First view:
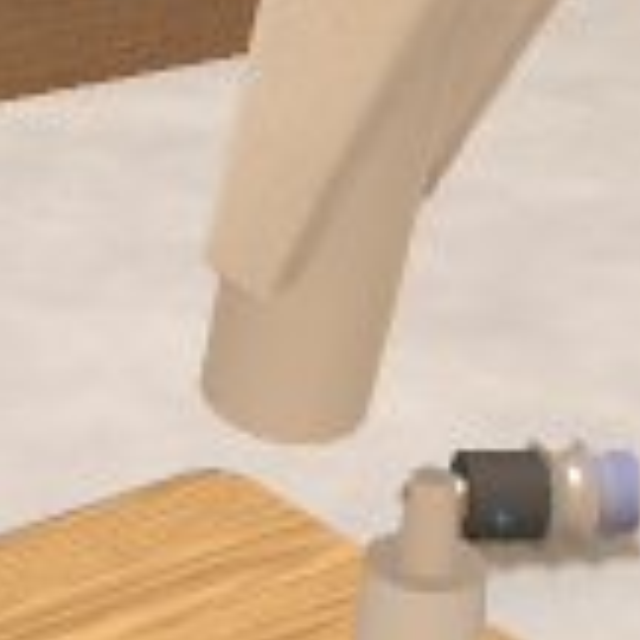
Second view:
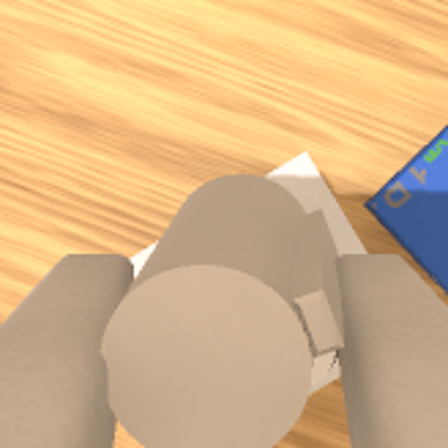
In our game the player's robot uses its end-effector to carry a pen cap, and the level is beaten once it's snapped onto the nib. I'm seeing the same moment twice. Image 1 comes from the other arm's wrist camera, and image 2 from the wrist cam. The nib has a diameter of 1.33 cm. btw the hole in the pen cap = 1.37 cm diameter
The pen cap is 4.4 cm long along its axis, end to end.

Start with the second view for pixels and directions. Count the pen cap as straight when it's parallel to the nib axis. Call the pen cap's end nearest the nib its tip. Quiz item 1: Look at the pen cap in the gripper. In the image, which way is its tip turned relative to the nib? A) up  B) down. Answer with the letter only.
A
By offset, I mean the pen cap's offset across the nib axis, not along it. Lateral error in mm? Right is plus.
-6.2 mm
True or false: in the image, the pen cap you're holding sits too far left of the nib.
True
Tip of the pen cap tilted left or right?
Right
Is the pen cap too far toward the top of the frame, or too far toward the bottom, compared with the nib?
Too far toward the top
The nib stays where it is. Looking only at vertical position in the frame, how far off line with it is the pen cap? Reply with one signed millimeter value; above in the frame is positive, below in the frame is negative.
+13.3 mm
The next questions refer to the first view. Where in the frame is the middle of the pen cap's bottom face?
(283, 396)
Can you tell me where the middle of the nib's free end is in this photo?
(434, 475)
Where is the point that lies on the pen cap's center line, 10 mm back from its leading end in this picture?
(302, 307)
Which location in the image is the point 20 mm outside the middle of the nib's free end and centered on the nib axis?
(454, 280)
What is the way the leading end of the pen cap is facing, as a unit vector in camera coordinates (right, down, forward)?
[-0.11, 0.82, 0.56]
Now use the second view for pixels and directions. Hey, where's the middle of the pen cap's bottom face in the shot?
(241, 244)
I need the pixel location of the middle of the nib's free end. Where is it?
(293, 354)
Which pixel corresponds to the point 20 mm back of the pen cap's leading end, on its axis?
(228, 290)
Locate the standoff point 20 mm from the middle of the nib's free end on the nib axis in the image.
(303, 380)
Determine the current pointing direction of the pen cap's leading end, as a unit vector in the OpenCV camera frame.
[0.07, -0.23, 0.97]
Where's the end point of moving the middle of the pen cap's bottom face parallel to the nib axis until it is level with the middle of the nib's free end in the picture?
(241, 242)
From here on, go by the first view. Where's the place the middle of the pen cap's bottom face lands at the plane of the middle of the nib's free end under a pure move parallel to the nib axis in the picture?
(279, 462)
